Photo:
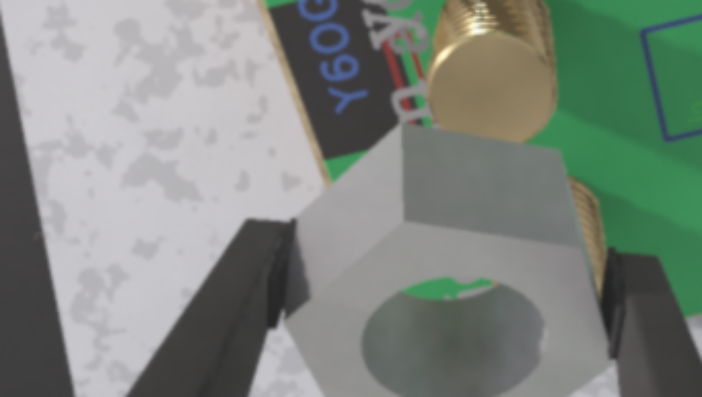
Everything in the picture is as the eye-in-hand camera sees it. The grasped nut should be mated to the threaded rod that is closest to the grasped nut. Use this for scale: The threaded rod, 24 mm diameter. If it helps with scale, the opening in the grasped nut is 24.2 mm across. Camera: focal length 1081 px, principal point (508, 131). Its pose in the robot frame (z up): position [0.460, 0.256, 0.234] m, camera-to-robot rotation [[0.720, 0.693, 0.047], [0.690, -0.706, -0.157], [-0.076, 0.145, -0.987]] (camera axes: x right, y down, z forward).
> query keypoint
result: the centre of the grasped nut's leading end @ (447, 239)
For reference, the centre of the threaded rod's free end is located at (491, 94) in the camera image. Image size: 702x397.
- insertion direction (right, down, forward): [0.00, -0.42, 0.91]
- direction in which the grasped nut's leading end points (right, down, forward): [-0.09, -0.59, 0.80]
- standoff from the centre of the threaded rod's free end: 41.9 mm
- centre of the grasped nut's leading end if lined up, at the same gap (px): (486, 207)
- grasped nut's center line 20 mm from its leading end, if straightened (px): (439, 318)
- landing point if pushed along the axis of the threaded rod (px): (460, 121)
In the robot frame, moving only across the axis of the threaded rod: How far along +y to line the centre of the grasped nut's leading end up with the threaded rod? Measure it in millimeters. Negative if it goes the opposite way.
7.6
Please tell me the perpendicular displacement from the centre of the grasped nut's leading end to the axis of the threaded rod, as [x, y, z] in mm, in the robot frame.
[0.6, 7.6, 1.1]
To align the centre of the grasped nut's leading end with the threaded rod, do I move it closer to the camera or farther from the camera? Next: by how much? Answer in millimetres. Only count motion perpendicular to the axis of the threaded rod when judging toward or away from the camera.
closer, 5.7 mm
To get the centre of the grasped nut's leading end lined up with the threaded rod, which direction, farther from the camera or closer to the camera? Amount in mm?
closer, 5.7 mm
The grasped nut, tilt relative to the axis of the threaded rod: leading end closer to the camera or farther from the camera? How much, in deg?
closer, 11 degrees
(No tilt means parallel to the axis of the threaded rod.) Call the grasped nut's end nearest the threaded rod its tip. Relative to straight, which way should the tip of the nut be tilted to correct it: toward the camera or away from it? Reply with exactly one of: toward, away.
away
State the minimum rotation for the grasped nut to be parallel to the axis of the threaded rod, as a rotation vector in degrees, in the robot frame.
[-5, -12, -1]
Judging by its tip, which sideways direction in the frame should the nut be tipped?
Right
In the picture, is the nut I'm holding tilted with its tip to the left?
Yes
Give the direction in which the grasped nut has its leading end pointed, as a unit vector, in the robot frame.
[-0.43, 0.22, -0.87]
